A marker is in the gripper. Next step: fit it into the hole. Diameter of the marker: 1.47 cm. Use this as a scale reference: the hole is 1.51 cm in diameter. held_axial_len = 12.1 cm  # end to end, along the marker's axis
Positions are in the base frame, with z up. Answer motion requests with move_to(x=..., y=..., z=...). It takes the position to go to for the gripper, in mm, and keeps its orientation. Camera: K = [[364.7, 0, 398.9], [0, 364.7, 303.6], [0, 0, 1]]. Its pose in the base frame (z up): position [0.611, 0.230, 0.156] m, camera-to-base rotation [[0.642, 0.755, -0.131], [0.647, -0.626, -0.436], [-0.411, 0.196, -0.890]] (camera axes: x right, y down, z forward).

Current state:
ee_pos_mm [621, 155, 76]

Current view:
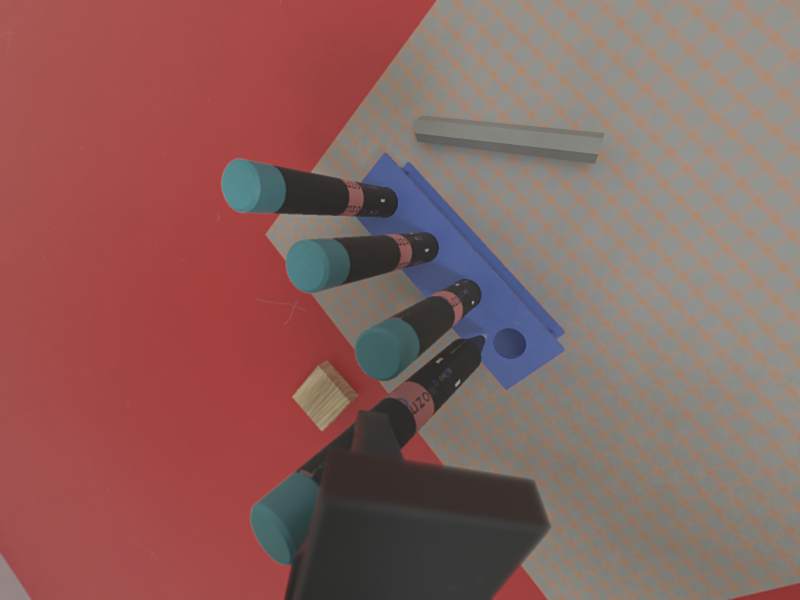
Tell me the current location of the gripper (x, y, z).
[621, 155, 76]
